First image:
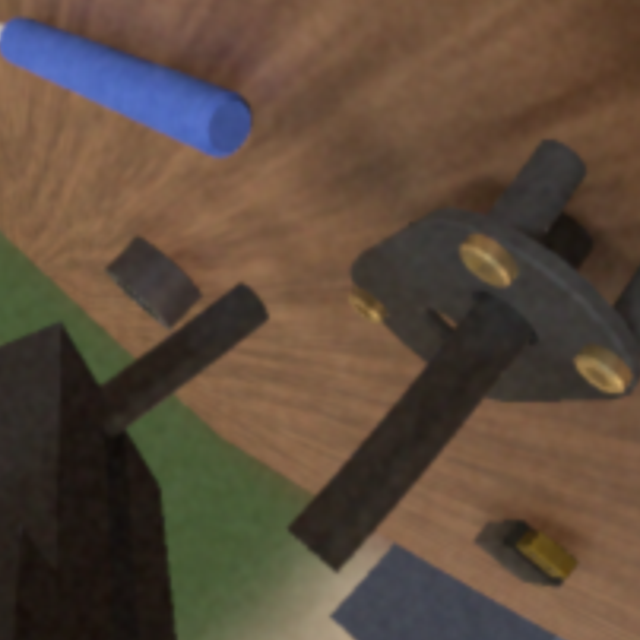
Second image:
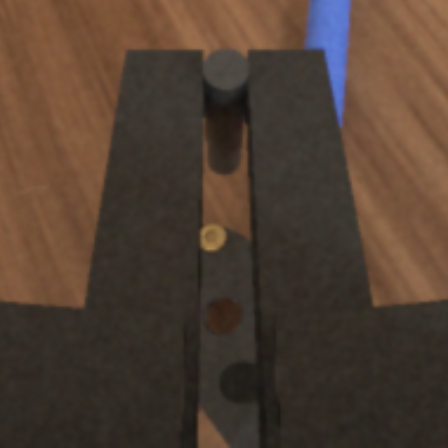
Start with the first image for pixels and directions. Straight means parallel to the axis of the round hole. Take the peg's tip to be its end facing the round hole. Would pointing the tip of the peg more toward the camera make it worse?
No
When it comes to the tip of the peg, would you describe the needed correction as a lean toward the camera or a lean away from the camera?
Toward
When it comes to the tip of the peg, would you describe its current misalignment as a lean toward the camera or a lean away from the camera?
Away
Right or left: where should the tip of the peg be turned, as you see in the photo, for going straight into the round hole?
left
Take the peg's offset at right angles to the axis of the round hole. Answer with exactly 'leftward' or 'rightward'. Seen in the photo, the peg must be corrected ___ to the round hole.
rightward
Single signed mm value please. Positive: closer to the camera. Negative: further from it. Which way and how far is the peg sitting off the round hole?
-19.4
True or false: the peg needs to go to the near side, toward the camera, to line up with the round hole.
True
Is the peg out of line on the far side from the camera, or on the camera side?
On the far side from the camera, 19.4 mm.
